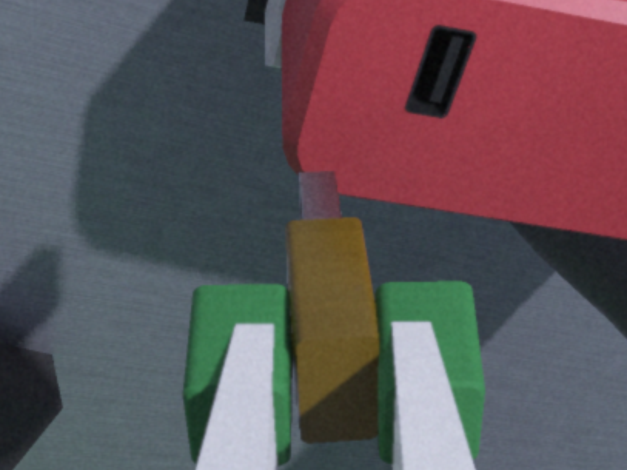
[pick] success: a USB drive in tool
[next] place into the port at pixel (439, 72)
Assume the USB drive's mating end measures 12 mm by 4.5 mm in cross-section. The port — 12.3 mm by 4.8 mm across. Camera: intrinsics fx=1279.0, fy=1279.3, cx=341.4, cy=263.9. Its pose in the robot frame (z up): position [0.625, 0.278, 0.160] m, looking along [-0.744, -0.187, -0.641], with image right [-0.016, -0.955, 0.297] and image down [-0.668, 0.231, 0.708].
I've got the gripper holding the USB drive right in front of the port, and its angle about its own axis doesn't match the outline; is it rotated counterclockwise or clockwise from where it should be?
It's rotated 14° counterclockwise from where it should be.
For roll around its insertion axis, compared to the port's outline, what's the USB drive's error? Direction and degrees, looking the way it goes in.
Counterclockwise 14°
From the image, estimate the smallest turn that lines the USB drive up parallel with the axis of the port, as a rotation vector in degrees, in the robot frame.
[-2, -8, 2]
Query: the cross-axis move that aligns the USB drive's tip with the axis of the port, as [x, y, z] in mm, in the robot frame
[14.1, -15.2, 3.0]
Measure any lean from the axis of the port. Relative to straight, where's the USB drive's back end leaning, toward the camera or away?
It's leaning toward the camera.
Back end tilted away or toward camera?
toward
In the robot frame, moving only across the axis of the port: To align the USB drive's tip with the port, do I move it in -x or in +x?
+x
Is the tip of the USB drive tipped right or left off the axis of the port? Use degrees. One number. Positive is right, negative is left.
-3
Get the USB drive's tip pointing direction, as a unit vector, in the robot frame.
[-0.21, -0.21, -0.95]
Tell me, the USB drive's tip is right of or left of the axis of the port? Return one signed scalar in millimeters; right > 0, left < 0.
-16.5
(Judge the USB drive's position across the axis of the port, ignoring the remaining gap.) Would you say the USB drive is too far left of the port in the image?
Yes
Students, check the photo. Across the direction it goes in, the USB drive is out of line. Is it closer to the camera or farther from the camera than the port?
Farther
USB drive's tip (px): (317, 212)
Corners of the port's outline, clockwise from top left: (435, 27), (474, 34), (444, 115), (407, 109)
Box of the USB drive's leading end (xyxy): [297, 169, 336, 252]
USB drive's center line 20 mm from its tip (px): (329, 310)
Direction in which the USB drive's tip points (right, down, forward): [-0.08, -0.58, 0.81]
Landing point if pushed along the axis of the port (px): (315, 168)
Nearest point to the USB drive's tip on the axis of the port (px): (446, 115)
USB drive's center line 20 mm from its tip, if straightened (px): (322, 330)
